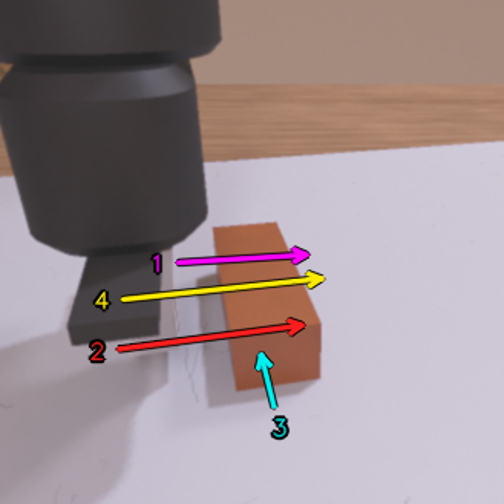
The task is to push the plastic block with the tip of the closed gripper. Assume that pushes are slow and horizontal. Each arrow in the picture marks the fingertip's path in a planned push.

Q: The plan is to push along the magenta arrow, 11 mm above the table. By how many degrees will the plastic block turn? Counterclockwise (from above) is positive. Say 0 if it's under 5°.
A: -53
